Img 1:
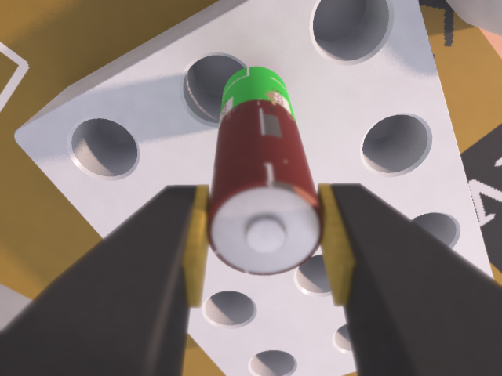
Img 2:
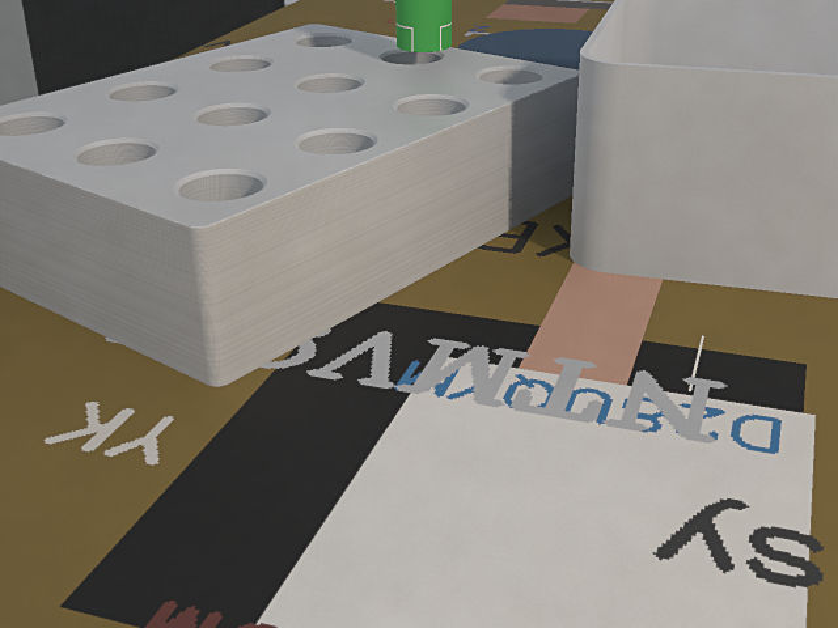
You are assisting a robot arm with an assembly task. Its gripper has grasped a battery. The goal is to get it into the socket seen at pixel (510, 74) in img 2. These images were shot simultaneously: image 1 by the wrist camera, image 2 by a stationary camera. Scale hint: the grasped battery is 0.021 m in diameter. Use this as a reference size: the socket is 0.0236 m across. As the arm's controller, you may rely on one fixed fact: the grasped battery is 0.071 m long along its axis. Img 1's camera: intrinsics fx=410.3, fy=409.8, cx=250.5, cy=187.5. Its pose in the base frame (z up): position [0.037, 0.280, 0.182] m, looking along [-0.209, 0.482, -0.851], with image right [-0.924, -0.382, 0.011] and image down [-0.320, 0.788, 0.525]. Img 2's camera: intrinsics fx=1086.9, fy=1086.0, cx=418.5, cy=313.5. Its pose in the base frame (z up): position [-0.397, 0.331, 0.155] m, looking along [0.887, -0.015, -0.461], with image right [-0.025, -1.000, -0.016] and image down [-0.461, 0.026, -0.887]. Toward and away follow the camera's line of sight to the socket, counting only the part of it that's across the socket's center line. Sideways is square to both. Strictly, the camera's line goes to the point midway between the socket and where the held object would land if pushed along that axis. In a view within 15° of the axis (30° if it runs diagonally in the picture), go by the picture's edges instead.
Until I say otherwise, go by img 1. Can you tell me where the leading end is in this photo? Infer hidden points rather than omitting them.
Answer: (255, 98)

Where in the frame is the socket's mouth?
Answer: (351, 23)

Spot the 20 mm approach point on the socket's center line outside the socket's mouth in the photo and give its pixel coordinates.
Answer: (368, 37)

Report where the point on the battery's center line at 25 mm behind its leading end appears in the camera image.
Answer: (257, 130)

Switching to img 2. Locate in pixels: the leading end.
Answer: (424, 46)

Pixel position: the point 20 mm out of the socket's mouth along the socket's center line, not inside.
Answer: (512, 19)

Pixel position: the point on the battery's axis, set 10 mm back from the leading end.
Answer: (423, 19)

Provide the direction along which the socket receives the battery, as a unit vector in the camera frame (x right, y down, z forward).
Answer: [0.02, 0.89, 0.46]

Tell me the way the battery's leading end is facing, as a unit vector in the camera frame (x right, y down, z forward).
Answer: [0.01, 0.88, 0.47]

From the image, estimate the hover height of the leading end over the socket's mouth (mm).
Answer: 6.6

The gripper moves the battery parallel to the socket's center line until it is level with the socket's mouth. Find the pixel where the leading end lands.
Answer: (424, 63)

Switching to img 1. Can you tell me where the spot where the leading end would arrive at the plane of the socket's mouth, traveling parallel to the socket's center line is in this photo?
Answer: (254, 92)

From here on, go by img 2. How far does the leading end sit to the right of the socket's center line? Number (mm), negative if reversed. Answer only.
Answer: -32.6

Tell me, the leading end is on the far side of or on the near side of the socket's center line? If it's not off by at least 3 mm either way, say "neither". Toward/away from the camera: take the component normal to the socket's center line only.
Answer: Far side

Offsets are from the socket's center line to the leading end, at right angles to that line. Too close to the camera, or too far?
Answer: Too far.

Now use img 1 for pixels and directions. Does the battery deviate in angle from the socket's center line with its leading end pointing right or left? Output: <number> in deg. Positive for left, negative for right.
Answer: 0

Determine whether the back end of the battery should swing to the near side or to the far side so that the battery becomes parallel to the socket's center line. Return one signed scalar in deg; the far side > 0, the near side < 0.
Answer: 0
